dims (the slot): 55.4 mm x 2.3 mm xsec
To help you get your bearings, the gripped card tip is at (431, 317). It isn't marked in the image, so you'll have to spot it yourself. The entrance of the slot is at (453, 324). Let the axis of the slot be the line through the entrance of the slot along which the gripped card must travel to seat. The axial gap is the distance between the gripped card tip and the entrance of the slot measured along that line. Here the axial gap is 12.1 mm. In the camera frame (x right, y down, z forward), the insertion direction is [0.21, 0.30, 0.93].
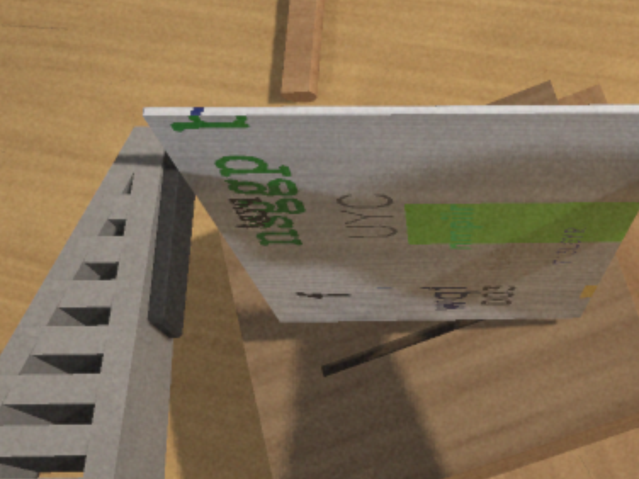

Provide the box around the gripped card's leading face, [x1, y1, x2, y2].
[288, 313, 572, 322]
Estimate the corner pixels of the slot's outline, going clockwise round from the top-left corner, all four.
(321, 366), (586, 270), (590, 281), (324, 377)
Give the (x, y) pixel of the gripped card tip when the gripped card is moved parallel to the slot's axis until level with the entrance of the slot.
(447, 328)
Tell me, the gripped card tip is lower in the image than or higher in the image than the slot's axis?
lower
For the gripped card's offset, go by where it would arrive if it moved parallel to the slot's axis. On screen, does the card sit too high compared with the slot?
No
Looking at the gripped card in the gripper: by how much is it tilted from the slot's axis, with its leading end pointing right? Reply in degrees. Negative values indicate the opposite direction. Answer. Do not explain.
-14
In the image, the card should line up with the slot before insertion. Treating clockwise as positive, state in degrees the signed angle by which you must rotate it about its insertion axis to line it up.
-16°
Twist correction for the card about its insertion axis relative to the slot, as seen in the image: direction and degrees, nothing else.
counterclockwise 16°
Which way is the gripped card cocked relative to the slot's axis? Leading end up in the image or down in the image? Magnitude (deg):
4 deg down
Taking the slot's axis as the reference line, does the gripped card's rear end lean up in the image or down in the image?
up
